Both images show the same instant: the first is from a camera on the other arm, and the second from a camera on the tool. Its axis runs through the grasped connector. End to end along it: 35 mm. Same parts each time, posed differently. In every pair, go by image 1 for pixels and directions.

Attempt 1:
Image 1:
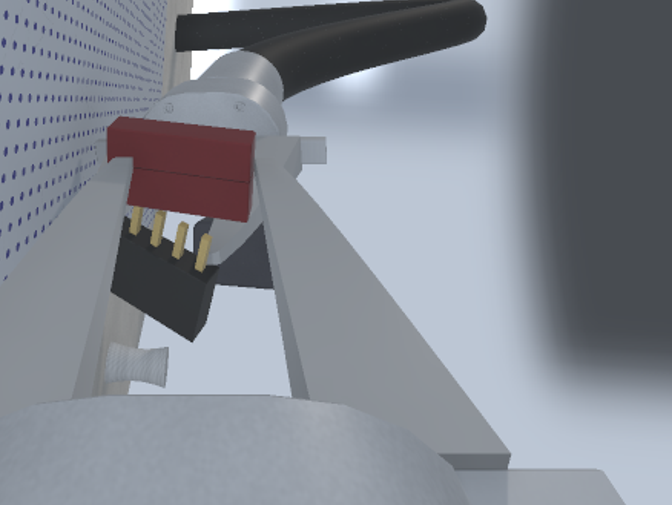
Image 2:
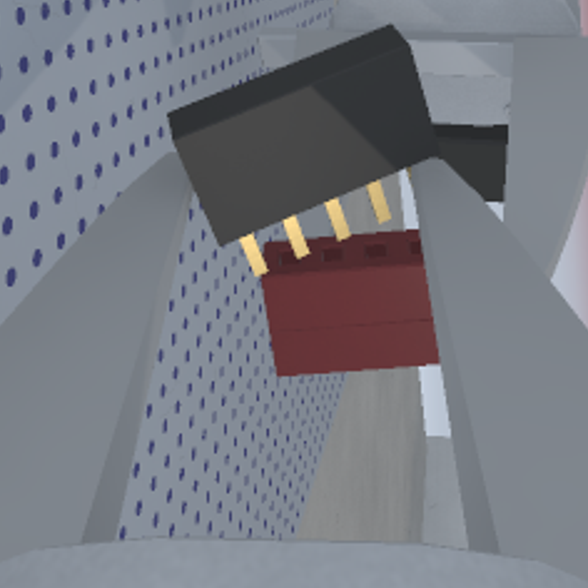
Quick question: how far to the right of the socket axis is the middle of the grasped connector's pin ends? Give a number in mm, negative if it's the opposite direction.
-5.5
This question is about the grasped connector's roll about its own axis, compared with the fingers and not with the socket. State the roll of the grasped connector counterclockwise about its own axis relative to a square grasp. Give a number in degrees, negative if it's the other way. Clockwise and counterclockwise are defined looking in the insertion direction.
16
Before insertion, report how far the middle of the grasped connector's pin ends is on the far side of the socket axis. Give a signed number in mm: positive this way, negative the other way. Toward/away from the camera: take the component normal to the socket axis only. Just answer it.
1.4
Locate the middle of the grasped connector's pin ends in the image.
(161, 212)

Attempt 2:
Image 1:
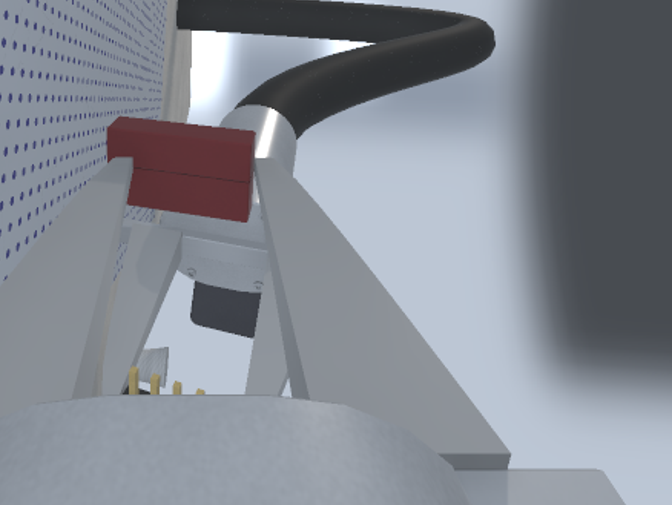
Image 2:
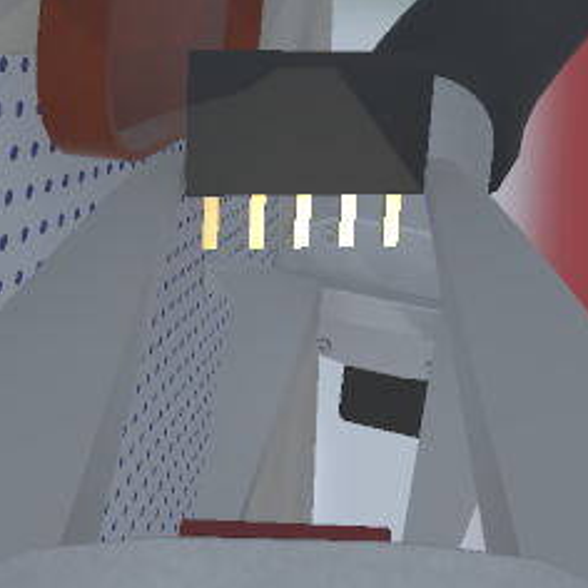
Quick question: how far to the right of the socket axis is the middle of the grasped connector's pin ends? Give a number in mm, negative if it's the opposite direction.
0.1
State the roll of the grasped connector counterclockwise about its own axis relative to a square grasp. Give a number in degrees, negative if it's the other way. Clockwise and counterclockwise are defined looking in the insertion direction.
8
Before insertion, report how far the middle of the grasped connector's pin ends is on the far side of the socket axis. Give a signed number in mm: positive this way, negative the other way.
-0.1
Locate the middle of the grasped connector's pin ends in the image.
(177, 384)

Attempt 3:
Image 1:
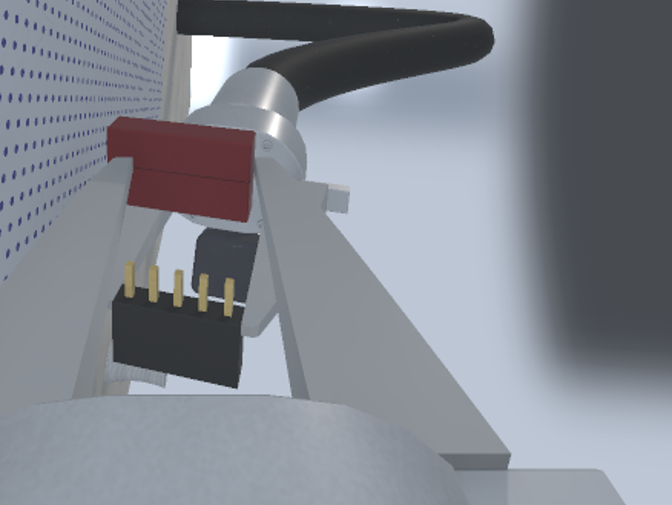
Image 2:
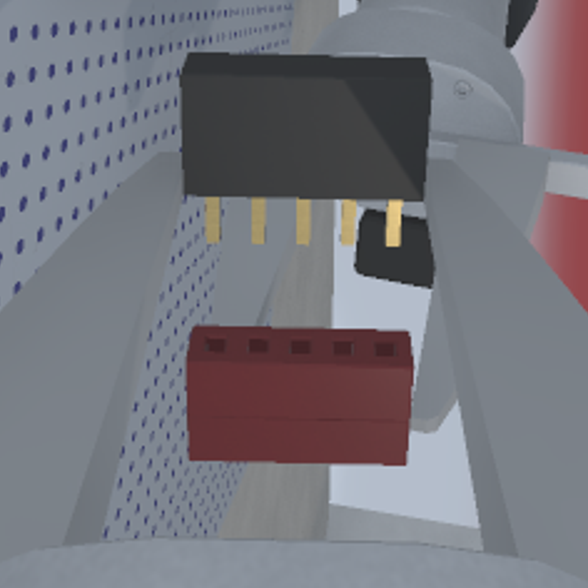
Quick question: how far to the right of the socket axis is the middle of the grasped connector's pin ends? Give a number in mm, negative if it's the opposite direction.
0.0
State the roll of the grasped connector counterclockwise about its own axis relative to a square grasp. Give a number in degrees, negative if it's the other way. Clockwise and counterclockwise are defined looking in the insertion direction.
0
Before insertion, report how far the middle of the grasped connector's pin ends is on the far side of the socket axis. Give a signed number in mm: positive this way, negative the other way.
0.0
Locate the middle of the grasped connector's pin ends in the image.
(178, 272)

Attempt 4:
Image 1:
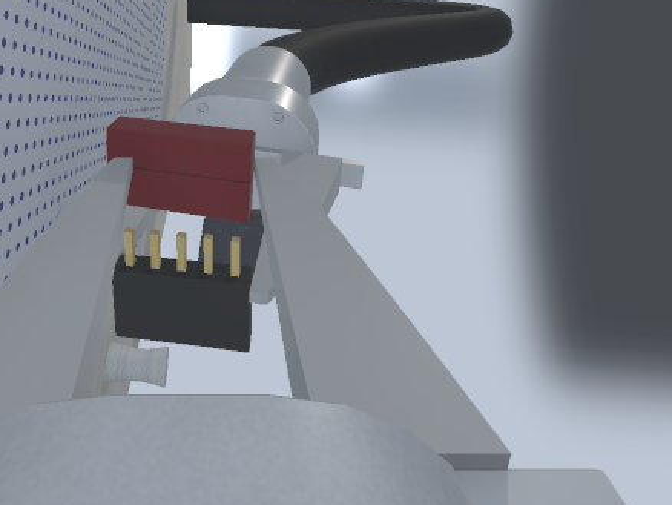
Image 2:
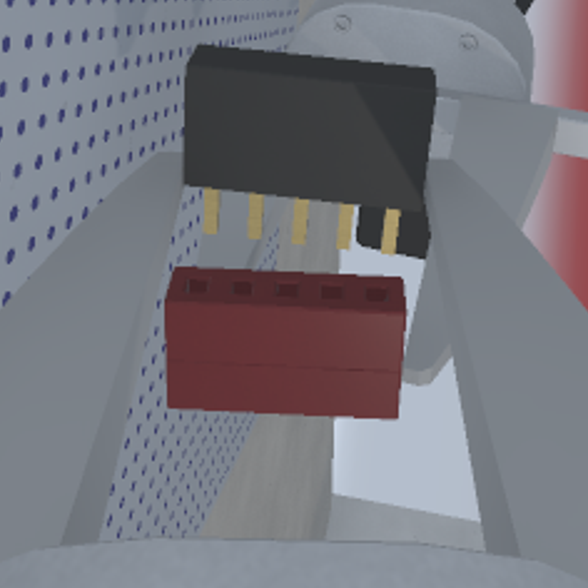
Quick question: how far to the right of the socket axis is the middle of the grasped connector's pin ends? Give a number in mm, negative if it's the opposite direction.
0.6
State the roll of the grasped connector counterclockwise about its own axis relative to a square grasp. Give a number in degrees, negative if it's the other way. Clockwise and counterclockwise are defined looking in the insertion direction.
-5
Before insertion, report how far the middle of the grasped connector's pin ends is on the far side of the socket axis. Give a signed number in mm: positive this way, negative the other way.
-4.8
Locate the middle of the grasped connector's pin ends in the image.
(181, 234)

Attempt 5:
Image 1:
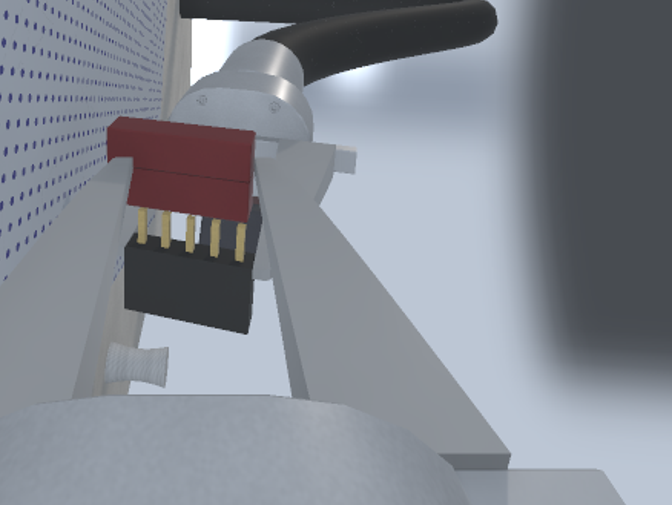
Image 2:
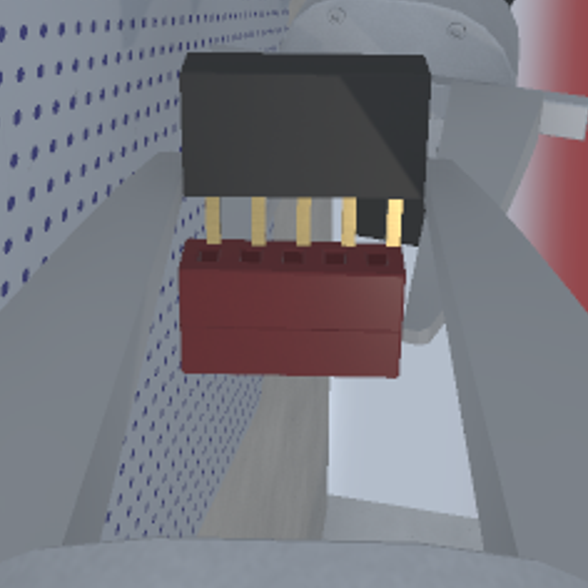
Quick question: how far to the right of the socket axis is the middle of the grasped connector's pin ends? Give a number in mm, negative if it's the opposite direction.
3.5
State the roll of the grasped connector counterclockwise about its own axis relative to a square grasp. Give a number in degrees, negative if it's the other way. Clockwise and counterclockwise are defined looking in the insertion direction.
1
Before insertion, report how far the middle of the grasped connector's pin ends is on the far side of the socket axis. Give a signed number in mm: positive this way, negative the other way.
6.0
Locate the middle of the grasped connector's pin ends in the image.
(191, 217)
